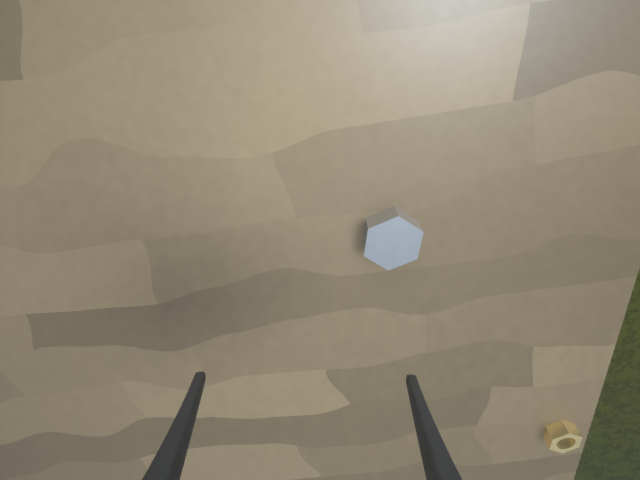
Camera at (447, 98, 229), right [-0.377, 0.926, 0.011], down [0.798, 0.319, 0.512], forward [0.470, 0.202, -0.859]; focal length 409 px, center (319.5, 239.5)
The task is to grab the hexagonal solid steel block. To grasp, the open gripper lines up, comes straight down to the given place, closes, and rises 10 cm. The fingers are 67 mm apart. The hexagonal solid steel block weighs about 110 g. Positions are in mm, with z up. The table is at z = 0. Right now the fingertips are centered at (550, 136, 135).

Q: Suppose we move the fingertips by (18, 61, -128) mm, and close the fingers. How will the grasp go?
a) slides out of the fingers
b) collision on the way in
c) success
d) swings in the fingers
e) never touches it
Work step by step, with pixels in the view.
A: Open fingertips: (336, 259) and (438, 261)
Their height above the table: 7 mm
Way in: clear.
The fingers overlap it by 8 mm from their tips.
They meet a corner or a slope.
That's too steep for friction to hold.
Answer: a

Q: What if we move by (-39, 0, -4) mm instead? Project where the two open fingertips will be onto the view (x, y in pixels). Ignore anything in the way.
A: (241, 279) and (465, 283)

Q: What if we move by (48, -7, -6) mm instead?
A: (160, 436) and (330, 438)

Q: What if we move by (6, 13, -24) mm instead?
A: (248, 345) and (416, 348)
